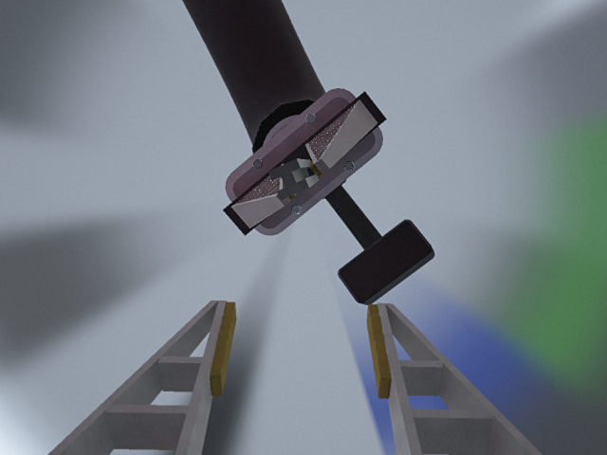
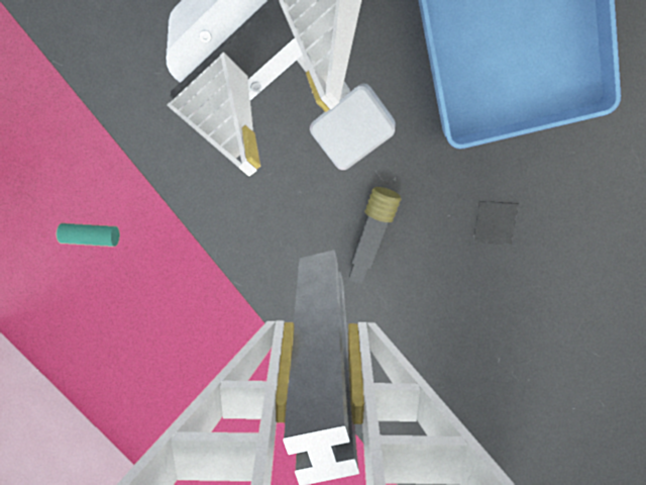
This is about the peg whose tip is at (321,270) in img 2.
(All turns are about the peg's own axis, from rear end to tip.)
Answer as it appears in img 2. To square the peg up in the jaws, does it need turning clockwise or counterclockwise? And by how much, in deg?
15.4° clockwise
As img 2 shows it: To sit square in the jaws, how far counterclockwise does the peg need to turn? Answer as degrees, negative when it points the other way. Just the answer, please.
-15.4
